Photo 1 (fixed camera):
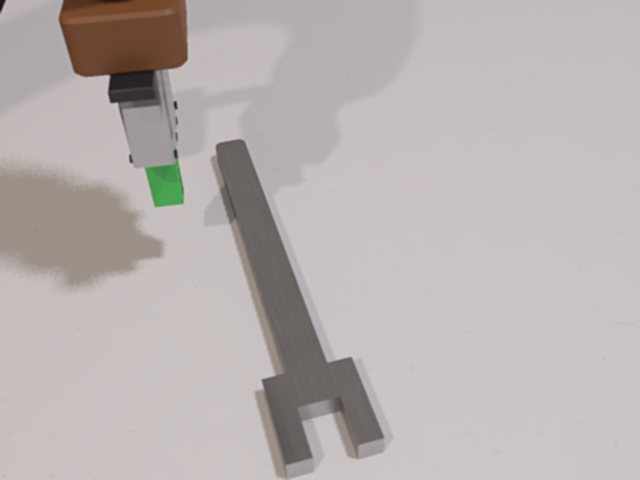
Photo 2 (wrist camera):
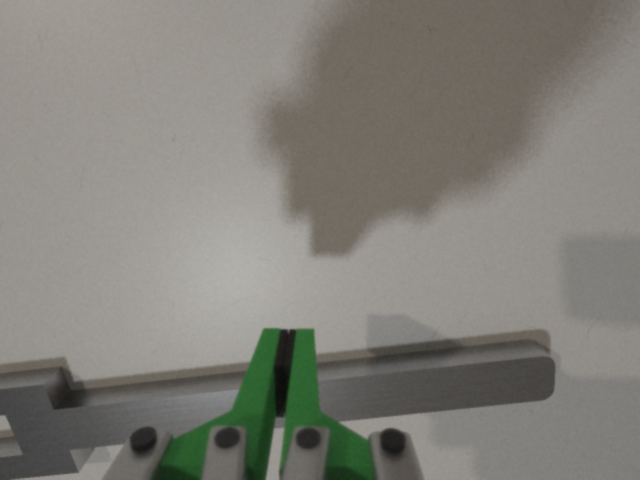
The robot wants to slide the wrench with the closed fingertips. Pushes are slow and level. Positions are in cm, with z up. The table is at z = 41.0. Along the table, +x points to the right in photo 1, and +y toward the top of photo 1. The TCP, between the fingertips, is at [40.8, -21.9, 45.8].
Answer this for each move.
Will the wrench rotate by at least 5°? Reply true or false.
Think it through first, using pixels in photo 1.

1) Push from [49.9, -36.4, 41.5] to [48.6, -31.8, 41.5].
Center of mass: [276, 283]
Path: [342, 479] to [312, 392]
The line of the push goes through the center of mass.
That leaves almost no lever to turn it.
Answer: false
